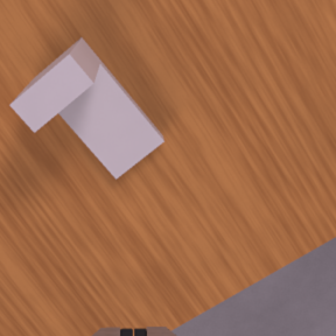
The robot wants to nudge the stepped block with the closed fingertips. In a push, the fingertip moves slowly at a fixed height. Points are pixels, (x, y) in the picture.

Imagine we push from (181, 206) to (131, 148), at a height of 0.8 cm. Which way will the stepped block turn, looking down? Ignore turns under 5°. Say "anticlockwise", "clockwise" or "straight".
straight
